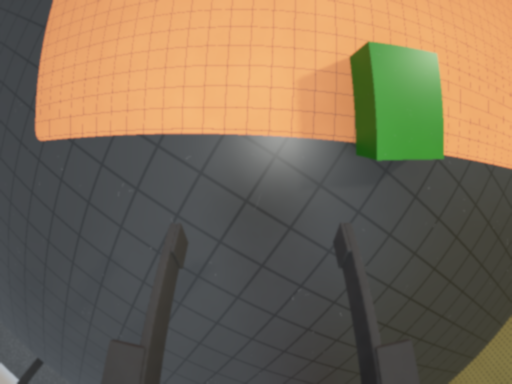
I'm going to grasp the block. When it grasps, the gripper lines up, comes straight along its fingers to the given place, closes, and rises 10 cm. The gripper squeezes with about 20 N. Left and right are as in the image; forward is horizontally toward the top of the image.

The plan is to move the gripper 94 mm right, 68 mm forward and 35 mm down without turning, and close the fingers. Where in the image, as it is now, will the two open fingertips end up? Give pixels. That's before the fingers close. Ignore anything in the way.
[364, 95] and [448, 108]

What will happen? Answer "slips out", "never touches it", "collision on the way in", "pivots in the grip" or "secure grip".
secure grip
